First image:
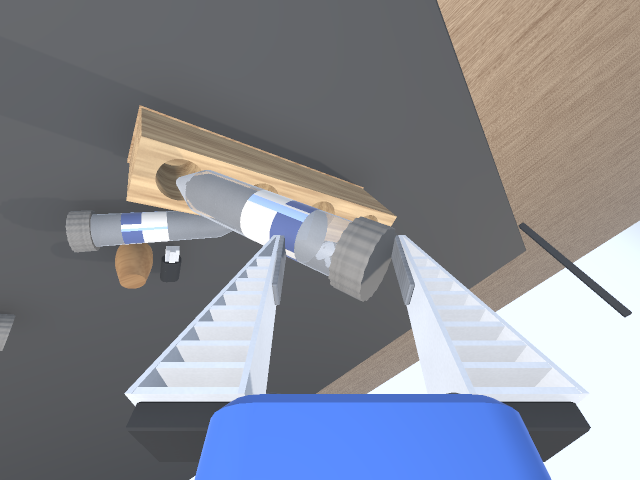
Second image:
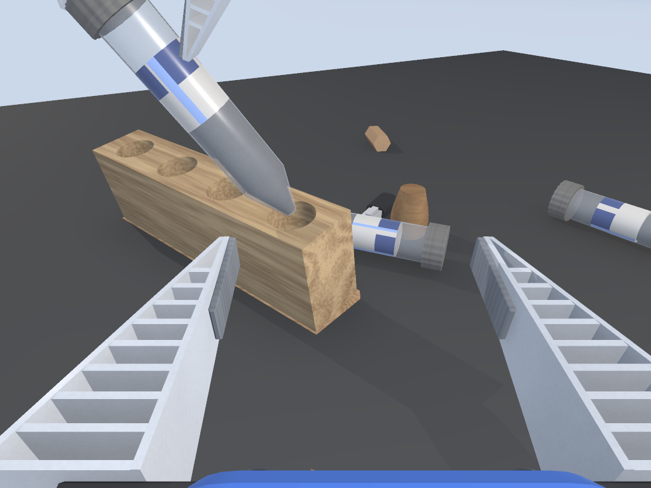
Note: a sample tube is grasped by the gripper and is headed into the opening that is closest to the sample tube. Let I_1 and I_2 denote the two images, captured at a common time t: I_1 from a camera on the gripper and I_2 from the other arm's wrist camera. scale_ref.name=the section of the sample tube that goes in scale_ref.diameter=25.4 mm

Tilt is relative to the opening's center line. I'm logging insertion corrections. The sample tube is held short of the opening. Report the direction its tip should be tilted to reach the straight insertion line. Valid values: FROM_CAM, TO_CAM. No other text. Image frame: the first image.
TO_CAM
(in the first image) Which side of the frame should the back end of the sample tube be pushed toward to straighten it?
Left
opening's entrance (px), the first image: (181, 180)
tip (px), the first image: (180, 182)
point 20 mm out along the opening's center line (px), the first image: (184, 195)
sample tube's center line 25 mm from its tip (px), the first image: (208, 193)
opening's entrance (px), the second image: (291, 214)
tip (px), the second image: (291, 212)
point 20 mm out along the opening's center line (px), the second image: (285, 183)
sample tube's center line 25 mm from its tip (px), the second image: (261, 177)
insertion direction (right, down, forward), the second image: [0.10, 0.77, 0.63]
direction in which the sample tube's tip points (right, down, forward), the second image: [0.58, 0.68, 0.45]
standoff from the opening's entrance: 2 mm
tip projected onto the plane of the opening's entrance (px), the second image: (292, 214)
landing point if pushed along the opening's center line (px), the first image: (180, 180)
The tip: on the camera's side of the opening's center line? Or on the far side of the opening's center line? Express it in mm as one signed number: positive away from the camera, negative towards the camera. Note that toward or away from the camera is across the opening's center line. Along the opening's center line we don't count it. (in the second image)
0
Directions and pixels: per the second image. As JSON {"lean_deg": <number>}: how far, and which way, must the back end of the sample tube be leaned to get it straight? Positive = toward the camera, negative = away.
{"lean_deg": 11}
